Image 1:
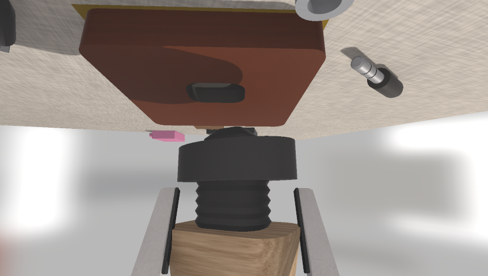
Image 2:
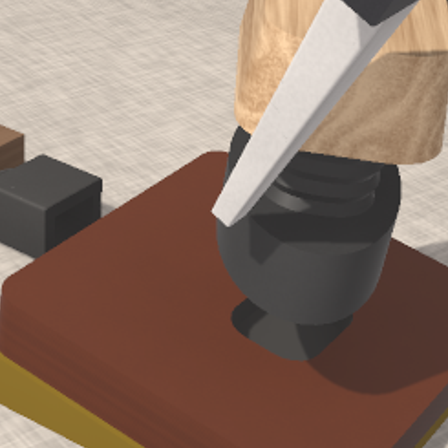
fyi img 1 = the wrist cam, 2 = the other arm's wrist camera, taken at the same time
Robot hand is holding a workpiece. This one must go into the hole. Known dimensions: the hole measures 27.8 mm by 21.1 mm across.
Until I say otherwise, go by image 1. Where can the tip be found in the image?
(232,129)

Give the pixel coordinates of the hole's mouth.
(216,93)

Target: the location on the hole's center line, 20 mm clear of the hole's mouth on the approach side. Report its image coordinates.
(214,133)

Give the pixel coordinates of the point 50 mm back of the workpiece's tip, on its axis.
(232,245)

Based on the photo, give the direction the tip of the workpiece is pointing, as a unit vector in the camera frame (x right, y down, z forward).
[-0.01, -0.98, 0.21]

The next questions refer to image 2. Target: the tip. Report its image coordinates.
(292,264)

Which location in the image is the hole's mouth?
(292,316)

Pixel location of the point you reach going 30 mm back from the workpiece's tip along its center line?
(321,138)

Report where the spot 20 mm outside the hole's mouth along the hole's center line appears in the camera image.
(315,242)

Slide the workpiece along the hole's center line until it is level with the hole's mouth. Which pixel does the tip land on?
(272,331)

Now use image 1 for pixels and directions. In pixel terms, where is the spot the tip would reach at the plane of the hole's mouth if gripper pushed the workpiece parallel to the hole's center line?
(232,94)

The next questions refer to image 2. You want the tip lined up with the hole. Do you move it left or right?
Right

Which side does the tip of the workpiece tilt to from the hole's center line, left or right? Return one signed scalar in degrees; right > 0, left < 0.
3

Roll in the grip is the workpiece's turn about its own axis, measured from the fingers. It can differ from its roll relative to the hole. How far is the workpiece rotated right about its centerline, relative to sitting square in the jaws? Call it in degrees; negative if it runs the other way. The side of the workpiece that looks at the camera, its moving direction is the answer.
31

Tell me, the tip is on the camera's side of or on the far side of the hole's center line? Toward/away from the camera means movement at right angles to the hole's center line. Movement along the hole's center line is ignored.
Camera's side

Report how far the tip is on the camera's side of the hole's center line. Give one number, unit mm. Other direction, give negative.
7.3

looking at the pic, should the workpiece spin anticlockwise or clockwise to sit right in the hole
clockwise

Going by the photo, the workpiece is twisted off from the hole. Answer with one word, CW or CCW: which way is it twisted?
CCW

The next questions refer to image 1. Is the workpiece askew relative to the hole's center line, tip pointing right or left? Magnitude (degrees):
Left, 1°

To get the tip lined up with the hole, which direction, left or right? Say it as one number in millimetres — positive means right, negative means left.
-8.0

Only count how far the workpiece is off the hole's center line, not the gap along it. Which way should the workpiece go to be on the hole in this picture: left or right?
left
